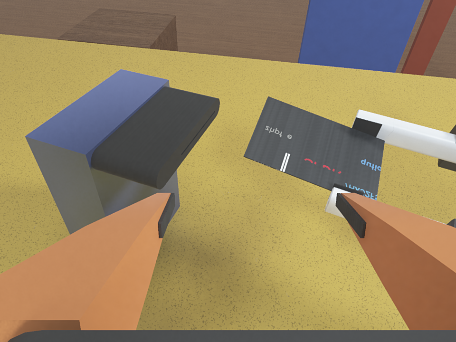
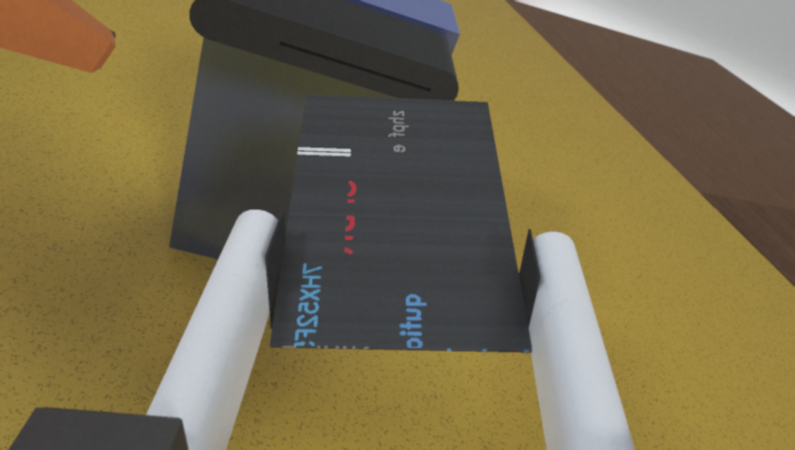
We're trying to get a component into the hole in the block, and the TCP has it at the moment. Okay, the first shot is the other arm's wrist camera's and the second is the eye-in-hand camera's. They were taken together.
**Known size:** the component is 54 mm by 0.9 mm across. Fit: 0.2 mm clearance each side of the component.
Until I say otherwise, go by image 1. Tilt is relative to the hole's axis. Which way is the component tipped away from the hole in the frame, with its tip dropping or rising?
rising
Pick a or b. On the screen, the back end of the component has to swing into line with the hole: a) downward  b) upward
b
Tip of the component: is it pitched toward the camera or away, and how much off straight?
Toward, 10°
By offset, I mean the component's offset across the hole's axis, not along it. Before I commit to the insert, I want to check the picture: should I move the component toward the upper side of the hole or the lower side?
Move it toward the lower side in the picture.
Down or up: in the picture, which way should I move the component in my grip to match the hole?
down
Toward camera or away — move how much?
5 mm toward the camera.
